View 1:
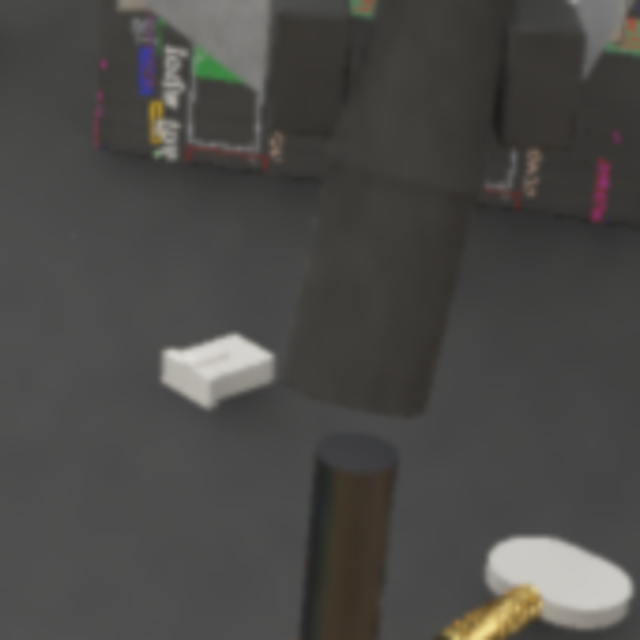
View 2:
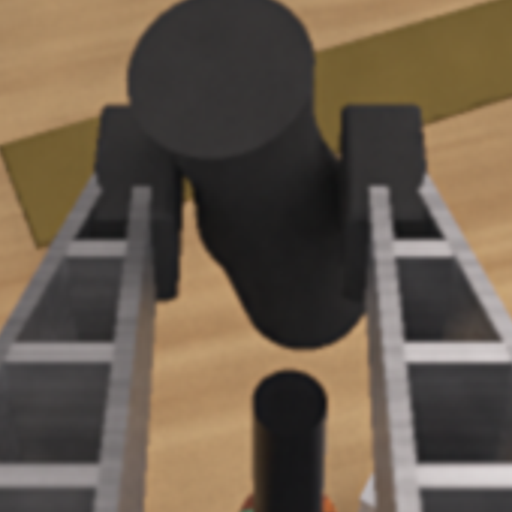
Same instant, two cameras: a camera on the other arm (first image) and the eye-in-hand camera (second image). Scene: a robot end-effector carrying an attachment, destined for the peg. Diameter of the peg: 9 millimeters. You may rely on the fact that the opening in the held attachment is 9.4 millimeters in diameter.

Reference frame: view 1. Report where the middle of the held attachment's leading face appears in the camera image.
[352, 396]
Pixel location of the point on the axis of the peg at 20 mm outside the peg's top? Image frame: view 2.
[291, 294]
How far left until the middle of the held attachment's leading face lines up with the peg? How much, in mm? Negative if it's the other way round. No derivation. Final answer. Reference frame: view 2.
1.7
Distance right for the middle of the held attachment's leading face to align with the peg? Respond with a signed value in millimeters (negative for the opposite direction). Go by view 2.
-1.7
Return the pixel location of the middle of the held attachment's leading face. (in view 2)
[306, 287]
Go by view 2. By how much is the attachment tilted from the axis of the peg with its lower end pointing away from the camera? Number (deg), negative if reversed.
17
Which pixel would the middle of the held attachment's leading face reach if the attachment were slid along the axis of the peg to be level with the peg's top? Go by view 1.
[343, 488]
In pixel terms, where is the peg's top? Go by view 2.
[289, 401]
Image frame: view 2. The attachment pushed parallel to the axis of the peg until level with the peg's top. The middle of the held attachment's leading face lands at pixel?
[305, 343]
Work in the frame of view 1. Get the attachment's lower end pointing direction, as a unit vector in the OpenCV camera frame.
[-0.23, 0.94, 0.24]
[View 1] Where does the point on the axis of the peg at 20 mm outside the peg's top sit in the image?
[374, 280]
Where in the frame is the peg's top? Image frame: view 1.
[357, 451]
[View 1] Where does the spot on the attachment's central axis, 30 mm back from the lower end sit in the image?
[420, 105]
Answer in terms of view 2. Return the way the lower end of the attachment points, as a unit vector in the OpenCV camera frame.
[0.16, 0.54, 0.83]
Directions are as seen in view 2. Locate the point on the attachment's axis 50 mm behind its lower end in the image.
[224, 81]
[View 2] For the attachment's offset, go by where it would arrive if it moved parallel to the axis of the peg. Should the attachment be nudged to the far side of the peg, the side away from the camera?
No
